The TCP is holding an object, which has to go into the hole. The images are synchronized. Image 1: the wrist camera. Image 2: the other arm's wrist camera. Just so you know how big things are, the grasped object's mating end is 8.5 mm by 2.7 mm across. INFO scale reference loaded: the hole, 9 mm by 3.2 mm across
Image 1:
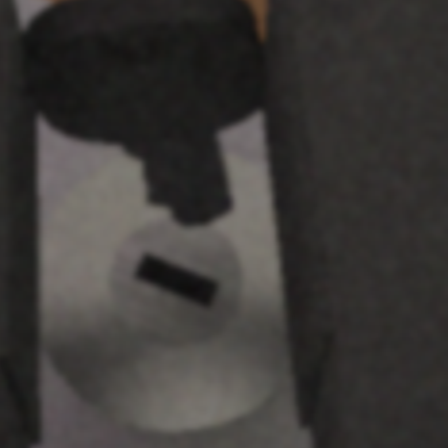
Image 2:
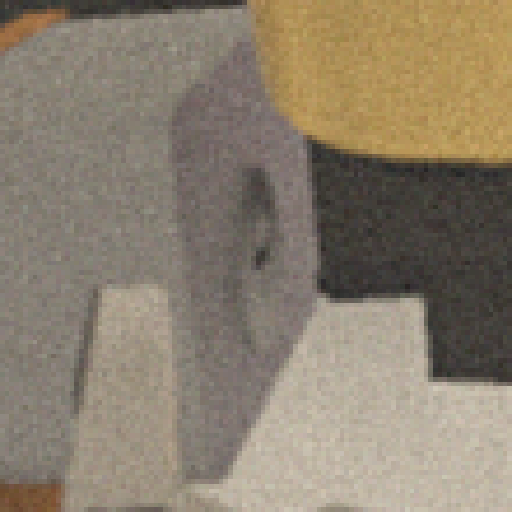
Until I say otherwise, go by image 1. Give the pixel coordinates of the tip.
[194, 214]

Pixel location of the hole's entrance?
[176, 279]

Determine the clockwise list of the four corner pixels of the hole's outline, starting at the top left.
[144, 251], [220, 282], [209, 309], [132, 277]

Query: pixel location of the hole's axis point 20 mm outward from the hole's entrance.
[165, 213]

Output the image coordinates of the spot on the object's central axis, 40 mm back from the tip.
[127, 9]

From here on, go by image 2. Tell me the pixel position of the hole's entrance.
[262, 256]

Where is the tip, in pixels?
[315, 281]

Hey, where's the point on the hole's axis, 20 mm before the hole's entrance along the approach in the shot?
[376, 252]

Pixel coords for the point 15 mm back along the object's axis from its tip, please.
[402, 275]

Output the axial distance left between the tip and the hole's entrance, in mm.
9.1 mm

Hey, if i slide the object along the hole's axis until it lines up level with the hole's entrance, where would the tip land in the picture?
[264, 282]

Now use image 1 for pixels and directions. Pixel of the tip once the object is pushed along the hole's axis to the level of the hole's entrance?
[197, 244]

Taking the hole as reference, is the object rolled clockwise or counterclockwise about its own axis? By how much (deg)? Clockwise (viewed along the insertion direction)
Counterclockwise, 28 degrees

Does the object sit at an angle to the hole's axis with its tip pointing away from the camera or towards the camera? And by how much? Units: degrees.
Towards, 3 degrees

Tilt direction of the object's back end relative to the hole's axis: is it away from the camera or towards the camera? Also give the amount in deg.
Away, 3 degrees

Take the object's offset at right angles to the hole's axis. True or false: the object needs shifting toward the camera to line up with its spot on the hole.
True

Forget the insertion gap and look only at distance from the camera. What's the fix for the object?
Move it toward the camera.

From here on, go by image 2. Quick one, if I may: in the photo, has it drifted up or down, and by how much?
Down, 4.5 mm

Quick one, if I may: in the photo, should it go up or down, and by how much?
Up, 4.5 mm
